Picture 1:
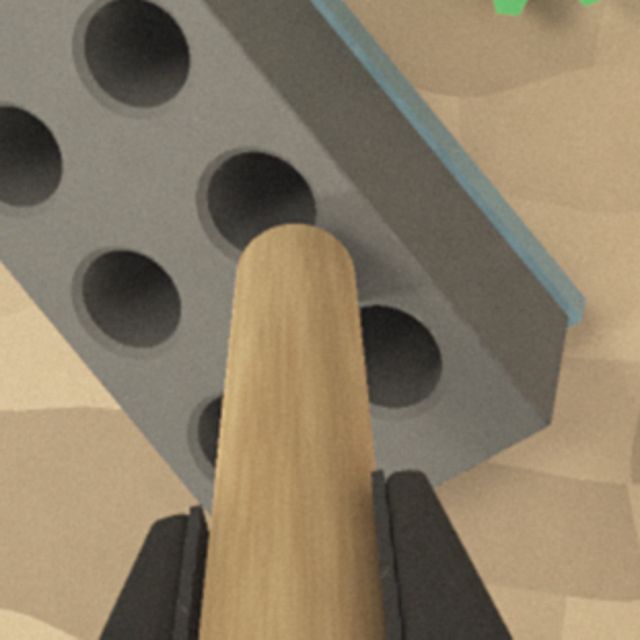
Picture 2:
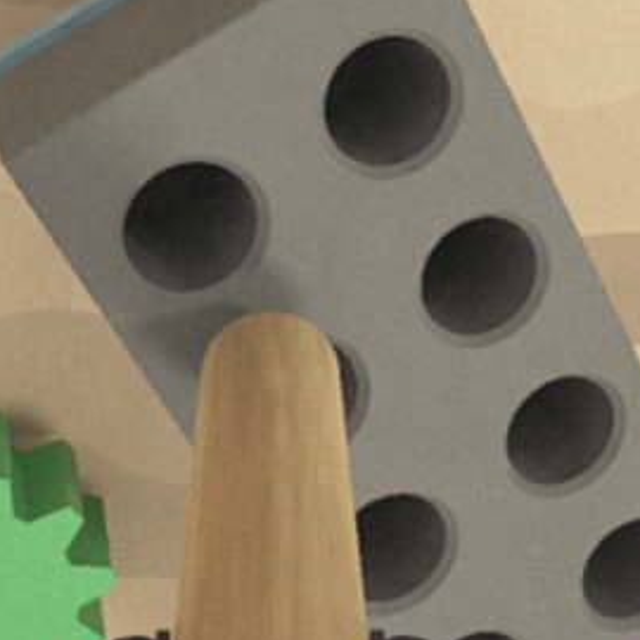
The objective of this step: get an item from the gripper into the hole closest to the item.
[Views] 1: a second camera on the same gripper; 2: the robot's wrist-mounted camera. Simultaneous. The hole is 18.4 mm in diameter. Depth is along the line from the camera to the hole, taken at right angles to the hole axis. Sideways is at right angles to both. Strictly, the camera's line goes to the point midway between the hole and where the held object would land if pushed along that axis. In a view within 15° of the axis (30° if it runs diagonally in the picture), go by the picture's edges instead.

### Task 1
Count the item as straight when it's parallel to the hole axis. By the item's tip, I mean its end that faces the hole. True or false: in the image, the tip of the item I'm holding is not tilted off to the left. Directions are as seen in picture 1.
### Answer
False
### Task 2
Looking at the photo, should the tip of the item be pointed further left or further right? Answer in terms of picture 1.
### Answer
It should be pointed further right.
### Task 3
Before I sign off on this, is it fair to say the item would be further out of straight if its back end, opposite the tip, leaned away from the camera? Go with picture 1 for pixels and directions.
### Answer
No
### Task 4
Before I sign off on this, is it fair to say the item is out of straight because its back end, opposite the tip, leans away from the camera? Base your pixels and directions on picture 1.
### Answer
No
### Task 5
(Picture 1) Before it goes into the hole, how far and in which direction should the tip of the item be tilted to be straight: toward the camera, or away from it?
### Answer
11° toward the camera
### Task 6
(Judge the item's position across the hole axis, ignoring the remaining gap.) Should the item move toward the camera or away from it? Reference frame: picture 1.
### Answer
toward
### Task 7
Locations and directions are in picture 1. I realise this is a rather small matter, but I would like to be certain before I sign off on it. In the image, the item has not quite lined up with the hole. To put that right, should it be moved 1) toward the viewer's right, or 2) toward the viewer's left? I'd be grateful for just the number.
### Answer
2
